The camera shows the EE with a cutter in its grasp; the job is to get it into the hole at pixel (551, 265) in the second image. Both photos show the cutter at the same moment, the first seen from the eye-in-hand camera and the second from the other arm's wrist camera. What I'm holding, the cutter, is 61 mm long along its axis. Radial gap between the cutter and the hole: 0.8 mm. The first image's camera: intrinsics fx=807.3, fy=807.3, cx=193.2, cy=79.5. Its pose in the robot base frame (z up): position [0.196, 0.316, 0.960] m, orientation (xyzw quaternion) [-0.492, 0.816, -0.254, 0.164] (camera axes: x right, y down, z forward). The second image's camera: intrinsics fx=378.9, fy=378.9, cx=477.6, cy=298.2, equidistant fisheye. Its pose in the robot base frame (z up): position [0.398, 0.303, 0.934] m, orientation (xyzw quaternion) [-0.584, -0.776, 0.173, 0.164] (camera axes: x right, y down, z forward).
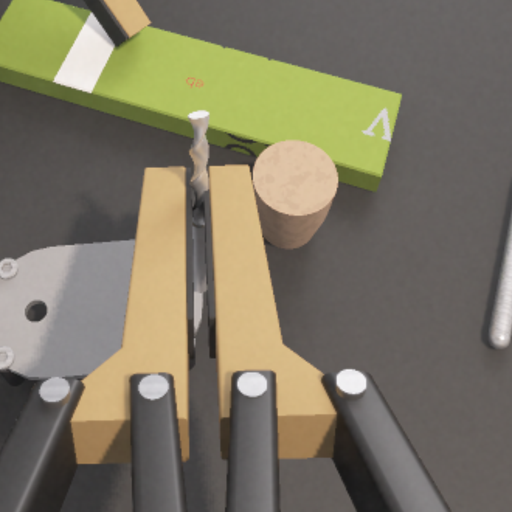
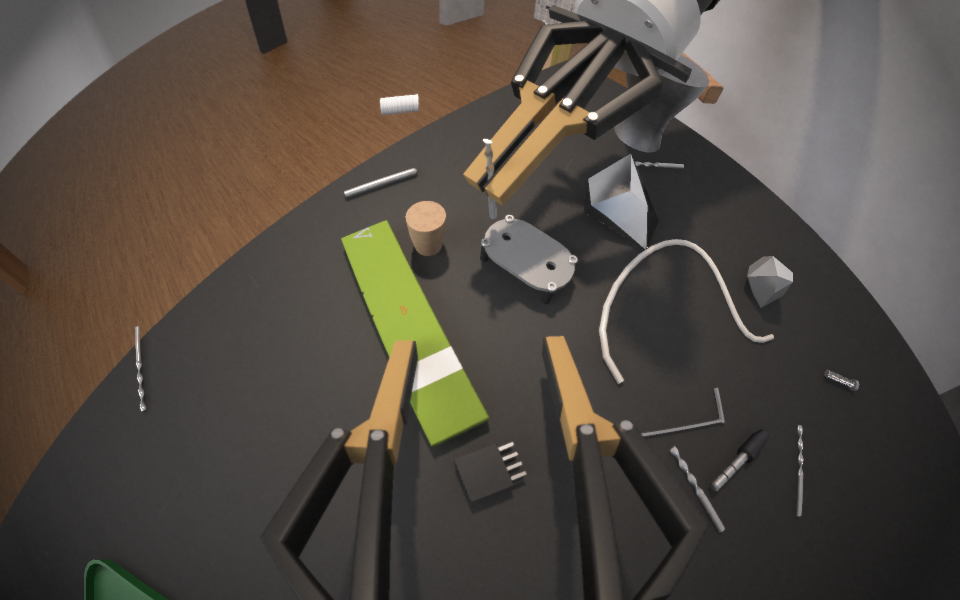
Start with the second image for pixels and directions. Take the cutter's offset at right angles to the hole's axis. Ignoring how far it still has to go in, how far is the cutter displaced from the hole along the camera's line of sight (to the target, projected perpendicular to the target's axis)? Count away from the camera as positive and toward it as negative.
+17 mm

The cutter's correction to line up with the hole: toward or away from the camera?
Toward

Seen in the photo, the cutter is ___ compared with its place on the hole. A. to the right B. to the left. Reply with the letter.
B

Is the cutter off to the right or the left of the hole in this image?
The left

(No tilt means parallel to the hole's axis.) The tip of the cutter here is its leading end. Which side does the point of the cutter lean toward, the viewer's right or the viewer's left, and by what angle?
The viewer's right, 5°

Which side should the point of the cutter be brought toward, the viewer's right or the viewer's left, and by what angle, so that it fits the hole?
The viewer's left, 5°

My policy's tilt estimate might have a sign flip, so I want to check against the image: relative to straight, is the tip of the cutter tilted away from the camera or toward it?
The tip is tilted away from the camera.

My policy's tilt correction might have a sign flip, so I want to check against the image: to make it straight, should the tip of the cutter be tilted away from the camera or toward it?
The tip should be tilted toward the camera.
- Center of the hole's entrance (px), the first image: (36, 310)
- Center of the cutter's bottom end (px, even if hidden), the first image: (200, 286)
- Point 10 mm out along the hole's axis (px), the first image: (28, 296)
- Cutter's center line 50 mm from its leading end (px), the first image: (198, 153)
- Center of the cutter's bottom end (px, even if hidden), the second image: (493, 216)
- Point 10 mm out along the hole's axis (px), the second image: (555, 255)
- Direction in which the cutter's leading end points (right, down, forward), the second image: [0.07, 0.34, 0.94]
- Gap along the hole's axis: 9 mm
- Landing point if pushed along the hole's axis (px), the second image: (492, 226)
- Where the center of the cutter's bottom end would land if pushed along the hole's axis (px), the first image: (200, 299)

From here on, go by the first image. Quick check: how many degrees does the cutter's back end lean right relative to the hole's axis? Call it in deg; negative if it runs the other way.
3
